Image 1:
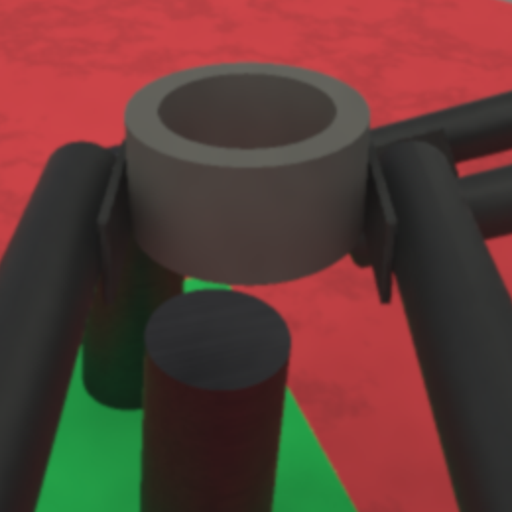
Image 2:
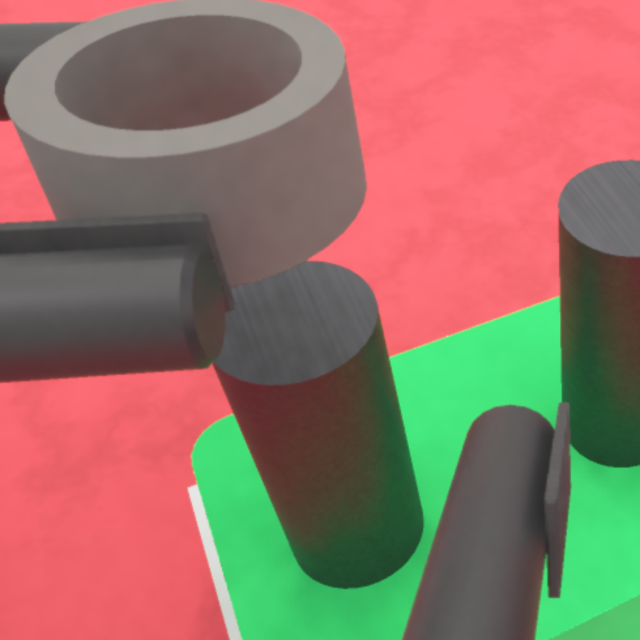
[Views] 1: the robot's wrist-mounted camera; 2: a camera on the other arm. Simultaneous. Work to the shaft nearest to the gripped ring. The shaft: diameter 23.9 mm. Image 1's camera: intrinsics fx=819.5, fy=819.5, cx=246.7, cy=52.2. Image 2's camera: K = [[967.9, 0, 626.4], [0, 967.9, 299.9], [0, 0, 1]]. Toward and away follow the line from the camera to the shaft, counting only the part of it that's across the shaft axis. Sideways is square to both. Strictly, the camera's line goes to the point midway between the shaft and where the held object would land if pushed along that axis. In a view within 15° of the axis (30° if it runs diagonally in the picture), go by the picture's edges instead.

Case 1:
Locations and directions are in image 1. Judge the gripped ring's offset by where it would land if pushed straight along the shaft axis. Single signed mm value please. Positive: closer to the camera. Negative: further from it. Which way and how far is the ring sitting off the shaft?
2.7
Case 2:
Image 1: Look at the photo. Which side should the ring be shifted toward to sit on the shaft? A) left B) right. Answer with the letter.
A
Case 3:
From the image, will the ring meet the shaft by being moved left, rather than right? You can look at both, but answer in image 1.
Yes
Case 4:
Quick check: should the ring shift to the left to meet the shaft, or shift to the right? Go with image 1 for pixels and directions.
It should shift to the left.
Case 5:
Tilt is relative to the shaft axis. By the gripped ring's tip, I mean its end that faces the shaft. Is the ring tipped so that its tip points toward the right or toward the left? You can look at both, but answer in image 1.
Its tip points toward the right.
